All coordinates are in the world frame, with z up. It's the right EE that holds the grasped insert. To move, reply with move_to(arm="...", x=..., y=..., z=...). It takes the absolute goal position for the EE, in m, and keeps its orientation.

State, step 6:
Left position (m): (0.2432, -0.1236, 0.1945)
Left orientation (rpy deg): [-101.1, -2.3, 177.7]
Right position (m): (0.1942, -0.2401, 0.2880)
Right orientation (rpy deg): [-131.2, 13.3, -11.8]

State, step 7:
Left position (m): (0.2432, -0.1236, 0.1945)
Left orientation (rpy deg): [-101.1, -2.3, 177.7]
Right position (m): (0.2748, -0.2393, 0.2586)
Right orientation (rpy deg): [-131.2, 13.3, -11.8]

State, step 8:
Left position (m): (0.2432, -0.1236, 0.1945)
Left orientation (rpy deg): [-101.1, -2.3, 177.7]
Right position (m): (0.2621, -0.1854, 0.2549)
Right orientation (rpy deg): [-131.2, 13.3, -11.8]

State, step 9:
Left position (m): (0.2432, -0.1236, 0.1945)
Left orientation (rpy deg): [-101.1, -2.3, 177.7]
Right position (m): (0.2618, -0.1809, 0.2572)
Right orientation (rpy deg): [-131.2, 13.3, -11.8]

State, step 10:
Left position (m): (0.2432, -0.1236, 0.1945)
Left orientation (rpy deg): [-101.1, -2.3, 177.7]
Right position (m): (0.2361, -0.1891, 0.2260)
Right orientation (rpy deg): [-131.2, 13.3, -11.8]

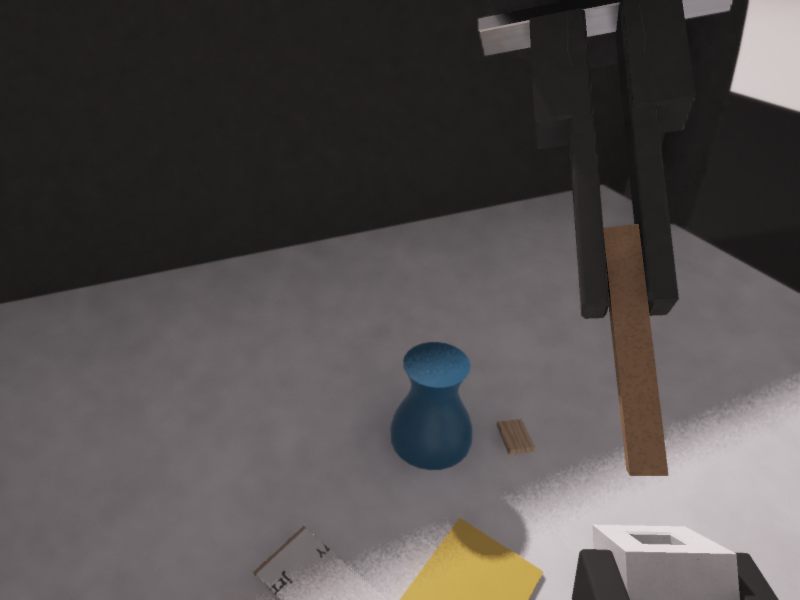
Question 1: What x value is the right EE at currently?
0.2361

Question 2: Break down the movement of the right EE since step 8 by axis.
(-0.0260, -0.0037, -0.0289)

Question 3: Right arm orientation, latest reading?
[-131.2, 13.3, -11.8]
